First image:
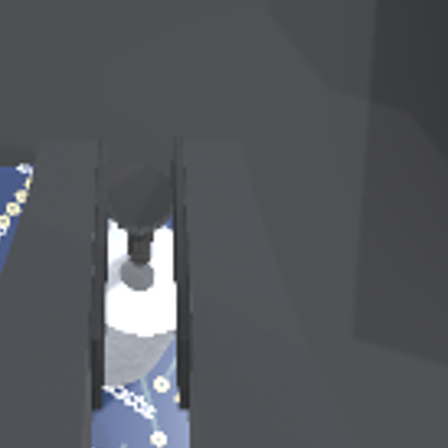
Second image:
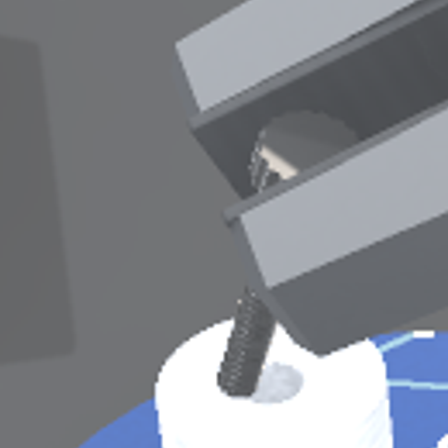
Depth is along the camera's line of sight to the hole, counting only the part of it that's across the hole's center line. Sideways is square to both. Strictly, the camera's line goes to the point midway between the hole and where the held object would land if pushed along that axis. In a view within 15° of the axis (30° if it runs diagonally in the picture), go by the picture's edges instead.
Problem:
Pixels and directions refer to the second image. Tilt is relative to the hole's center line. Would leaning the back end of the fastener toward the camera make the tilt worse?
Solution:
Yes

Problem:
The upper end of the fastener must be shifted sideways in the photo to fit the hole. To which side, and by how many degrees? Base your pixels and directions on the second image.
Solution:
Left, 16°

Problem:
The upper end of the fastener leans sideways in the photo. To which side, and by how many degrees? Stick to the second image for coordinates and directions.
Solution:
Right, 16°

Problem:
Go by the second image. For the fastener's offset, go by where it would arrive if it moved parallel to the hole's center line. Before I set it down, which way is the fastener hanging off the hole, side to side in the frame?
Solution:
Left
